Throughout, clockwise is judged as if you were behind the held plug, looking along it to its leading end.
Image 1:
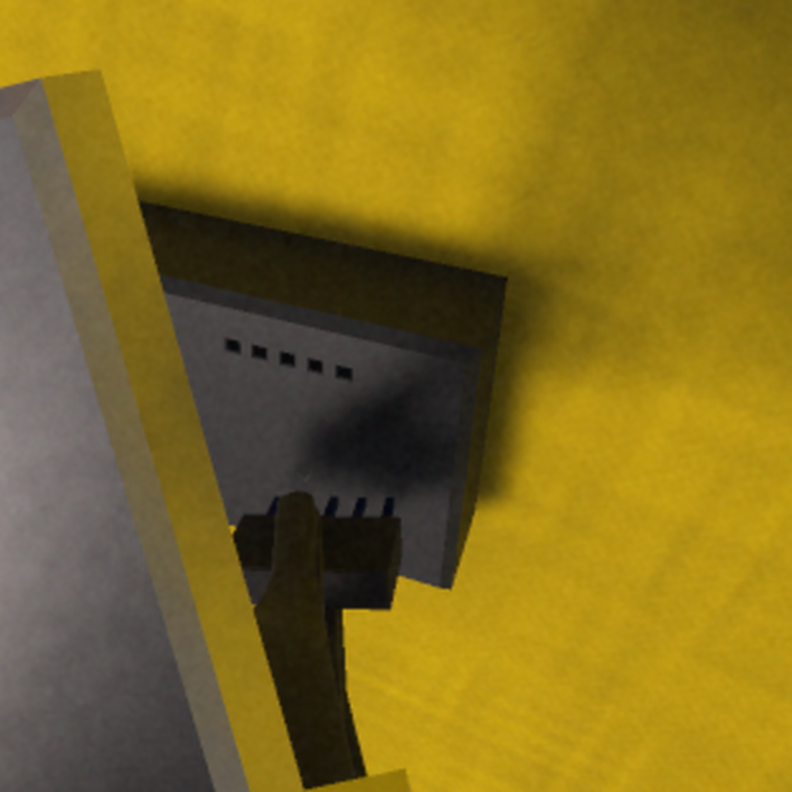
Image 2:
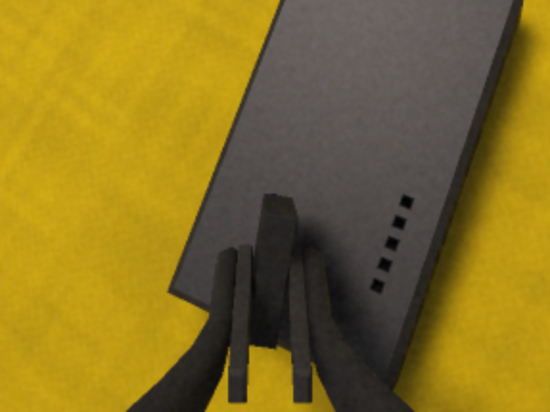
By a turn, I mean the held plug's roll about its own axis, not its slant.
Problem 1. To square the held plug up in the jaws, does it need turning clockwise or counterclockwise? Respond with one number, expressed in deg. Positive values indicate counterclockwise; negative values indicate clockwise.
+10

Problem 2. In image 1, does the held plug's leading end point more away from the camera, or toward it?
away
